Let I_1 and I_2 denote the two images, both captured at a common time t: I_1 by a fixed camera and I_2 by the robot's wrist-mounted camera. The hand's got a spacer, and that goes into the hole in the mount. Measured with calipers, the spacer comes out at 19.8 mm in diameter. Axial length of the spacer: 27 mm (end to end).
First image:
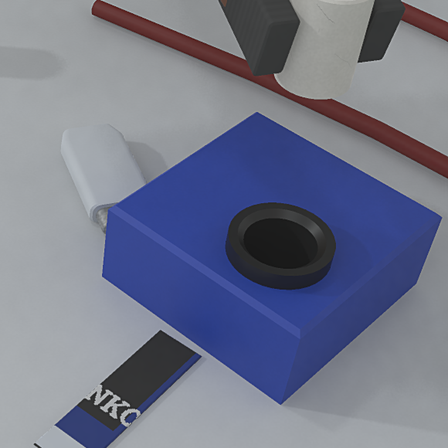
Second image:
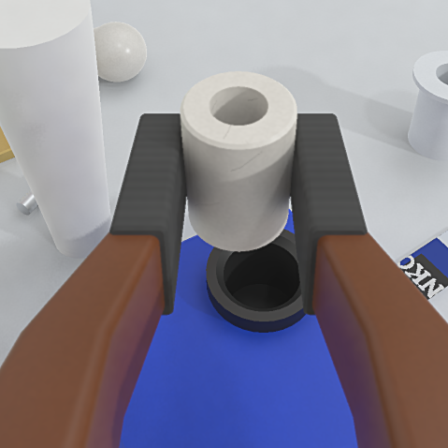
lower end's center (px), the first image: (312, 76)
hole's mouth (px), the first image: (281, 237)
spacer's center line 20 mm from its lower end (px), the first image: (329, 7)
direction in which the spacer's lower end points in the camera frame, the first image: [-0.03, 0.69, 0.72]
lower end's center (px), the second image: (238, 209)
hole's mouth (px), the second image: (262, 269)
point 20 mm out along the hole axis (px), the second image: (264, 221)
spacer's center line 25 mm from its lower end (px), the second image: (238, 115)
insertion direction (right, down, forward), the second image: [0.00, 0.75, 0.66]
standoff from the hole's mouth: 42 mm
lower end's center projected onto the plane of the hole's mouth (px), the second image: (237, 320)
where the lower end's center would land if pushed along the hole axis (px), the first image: (282, 200)

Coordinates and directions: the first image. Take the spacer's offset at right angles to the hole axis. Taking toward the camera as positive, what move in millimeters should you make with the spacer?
16 mm

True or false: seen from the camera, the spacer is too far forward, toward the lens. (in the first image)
False

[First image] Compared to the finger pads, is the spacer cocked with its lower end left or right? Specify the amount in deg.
0 degrees
